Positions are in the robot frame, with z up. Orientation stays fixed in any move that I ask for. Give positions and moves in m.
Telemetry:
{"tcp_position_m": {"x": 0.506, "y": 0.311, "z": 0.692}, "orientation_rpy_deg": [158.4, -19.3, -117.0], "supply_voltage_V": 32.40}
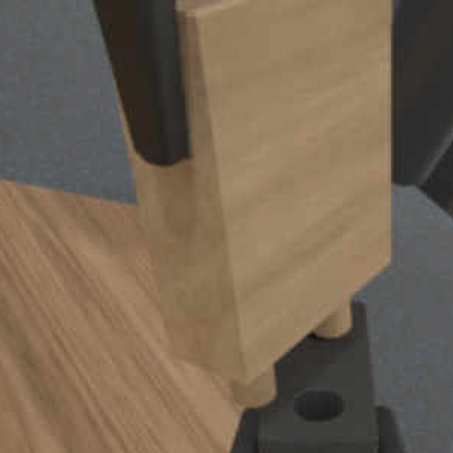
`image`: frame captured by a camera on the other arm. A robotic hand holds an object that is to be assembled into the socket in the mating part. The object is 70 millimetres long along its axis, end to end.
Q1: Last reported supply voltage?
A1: 32.40 V
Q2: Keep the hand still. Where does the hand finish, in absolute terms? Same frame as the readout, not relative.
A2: {"x": 0.506, "y": 0.311, "z": 0.692}
